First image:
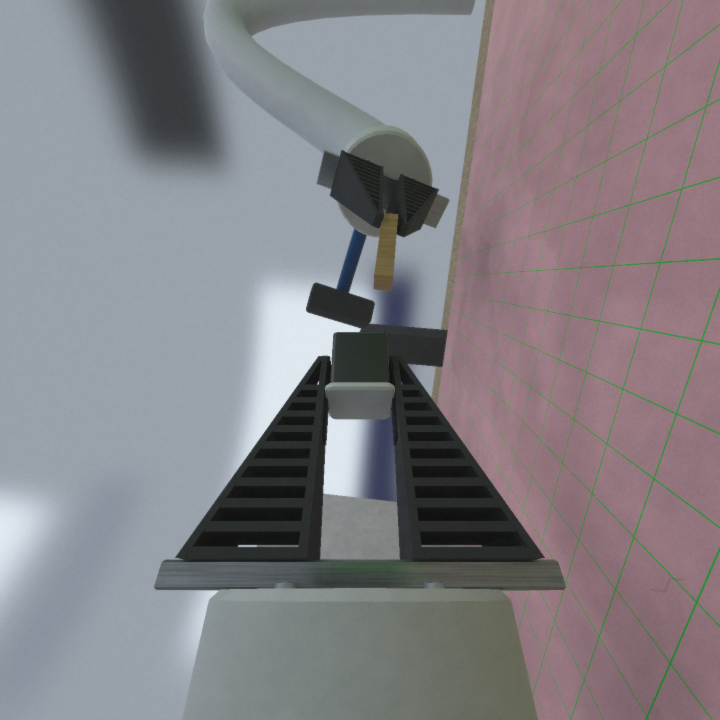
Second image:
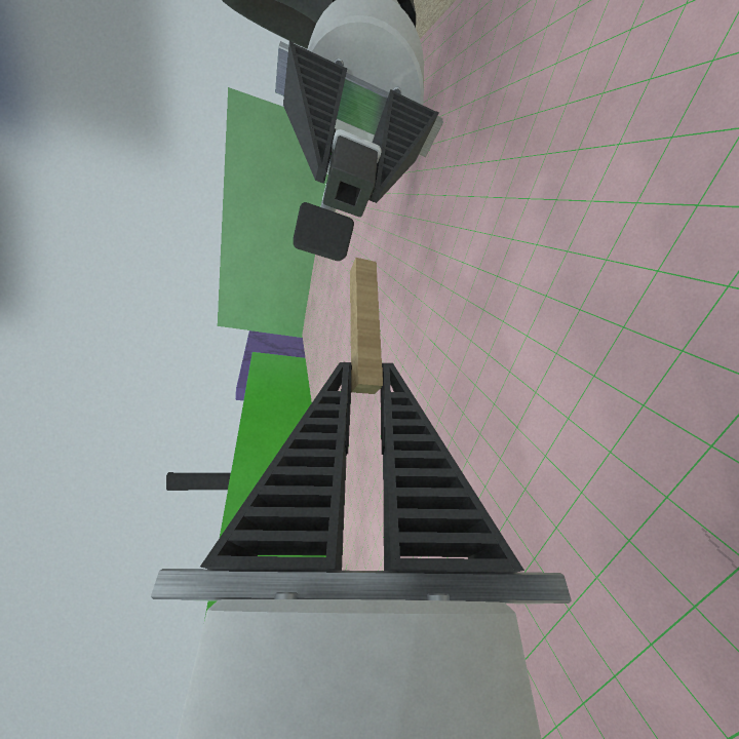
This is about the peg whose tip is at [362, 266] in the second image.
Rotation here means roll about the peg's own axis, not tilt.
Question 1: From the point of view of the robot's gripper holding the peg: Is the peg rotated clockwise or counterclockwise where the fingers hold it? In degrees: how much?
Clockwise, 18.1 degrees
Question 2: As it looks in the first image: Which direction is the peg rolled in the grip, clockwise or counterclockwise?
Counterclockwise
